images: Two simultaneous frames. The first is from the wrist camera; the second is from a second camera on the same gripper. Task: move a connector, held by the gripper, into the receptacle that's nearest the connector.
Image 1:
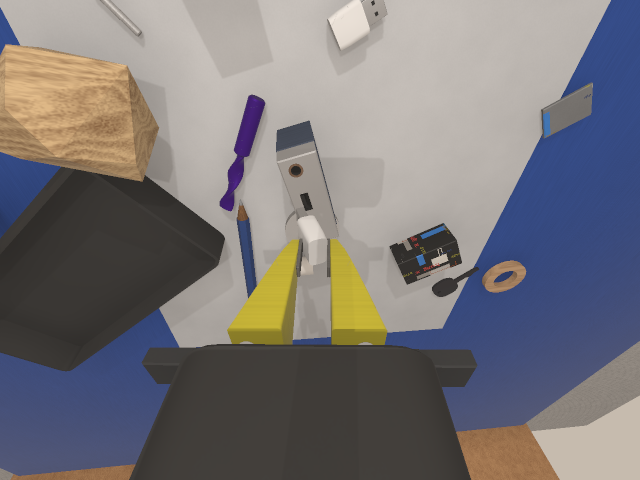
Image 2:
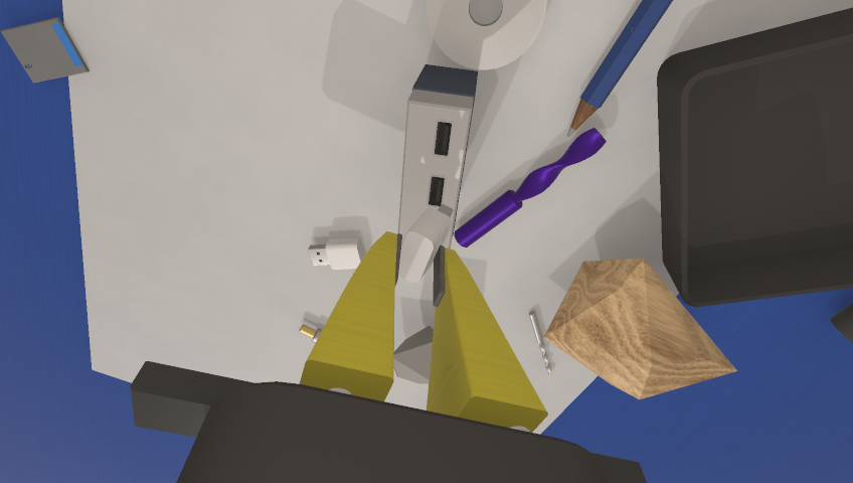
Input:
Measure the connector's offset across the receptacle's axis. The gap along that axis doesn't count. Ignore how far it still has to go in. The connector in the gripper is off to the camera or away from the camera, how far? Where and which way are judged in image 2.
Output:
Away from the camera, 1.9 mm.

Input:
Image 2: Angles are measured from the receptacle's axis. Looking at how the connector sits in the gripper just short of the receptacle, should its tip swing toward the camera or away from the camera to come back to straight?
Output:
Its tip should swing 5.5° toward the camera.

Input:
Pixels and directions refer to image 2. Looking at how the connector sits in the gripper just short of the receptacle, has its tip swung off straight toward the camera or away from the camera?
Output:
Its tip has swung 5.5° away from the camera.

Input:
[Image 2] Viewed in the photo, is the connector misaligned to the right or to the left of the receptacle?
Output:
Right

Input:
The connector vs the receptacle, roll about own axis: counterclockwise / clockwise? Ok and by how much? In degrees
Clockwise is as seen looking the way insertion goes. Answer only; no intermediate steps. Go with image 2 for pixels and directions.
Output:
clockwise, 13.4°

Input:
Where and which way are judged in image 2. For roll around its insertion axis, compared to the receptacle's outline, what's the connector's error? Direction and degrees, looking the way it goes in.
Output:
Clockwise 13.4°

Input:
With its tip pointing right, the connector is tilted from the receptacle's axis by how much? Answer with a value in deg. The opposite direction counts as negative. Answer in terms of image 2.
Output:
+12.9

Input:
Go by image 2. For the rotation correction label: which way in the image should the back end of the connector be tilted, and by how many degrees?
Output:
Right, 12.9°
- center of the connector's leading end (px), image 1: [300, 216]
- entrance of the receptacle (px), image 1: [306, 202]
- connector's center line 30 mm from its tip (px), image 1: [317, 250]
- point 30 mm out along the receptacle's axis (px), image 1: [310, 231]
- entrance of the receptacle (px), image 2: [436, 191]
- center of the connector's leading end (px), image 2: [442, 219]
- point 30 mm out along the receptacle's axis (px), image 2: [426, 232]
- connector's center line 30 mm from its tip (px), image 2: [413, 256]
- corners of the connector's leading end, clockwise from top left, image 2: [442, 203], [453, 209], [441, 235], [431, 230]
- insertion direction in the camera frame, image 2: [0.12, -0.55, 0.83]
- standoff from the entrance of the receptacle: 16.8 mm
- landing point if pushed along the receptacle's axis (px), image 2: [446, 198]
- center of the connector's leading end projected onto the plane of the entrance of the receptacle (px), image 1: [298, 200]
